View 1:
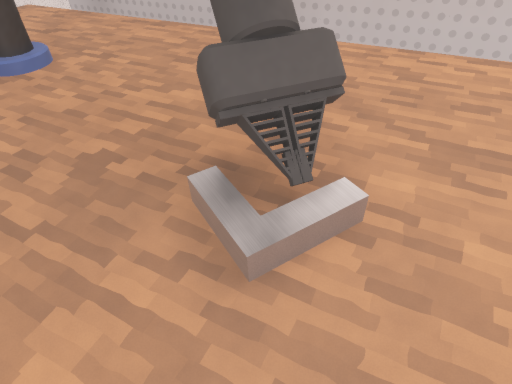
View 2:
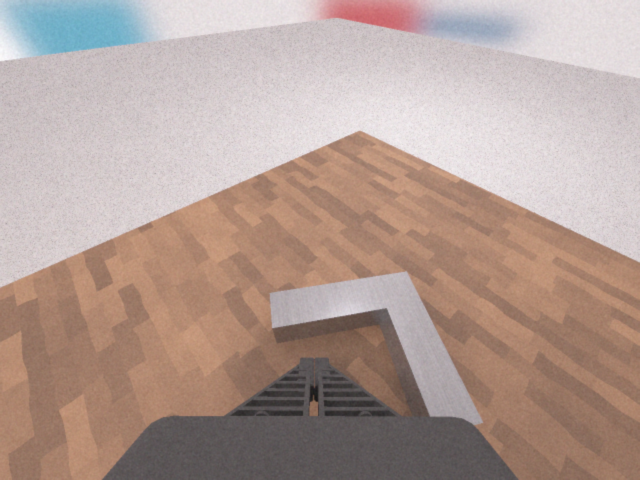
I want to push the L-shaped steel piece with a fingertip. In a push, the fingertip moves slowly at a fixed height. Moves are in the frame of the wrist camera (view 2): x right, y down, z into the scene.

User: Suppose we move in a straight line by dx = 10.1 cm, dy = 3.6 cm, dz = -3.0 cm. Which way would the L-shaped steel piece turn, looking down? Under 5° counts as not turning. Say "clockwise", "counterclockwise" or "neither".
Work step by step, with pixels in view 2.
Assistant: The push goes from [314, 364] to [533, 474].
In view 2, it goes mostly right.
The center of mass is at [372, 327].
The push's line passes below the center of mass.
Pushing right, below the center of mass, turns it counterclockwise.
Answer: counterclockwise

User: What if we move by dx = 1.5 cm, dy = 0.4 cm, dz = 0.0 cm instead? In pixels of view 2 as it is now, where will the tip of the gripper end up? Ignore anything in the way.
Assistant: [341, 371]

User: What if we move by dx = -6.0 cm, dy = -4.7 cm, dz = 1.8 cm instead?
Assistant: [221, 277]
